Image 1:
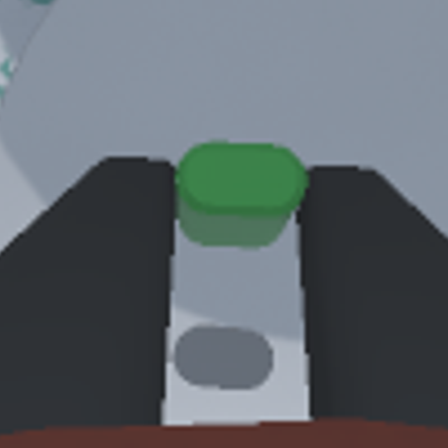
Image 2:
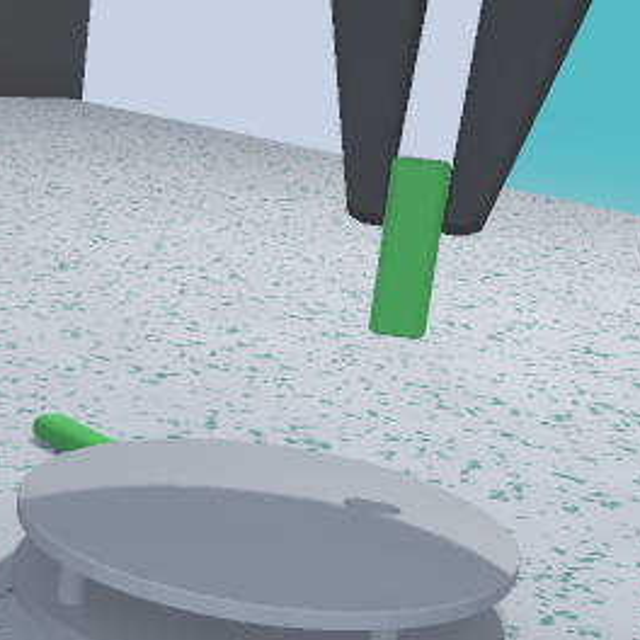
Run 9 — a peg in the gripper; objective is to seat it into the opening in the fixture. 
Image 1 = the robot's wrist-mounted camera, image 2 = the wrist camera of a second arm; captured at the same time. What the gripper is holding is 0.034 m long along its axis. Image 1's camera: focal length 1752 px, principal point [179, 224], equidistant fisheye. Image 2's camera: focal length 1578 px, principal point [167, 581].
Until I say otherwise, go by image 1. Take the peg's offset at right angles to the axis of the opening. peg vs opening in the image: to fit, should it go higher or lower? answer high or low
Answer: low

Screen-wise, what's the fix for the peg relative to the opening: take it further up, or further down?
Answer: Take it further down on the screen.
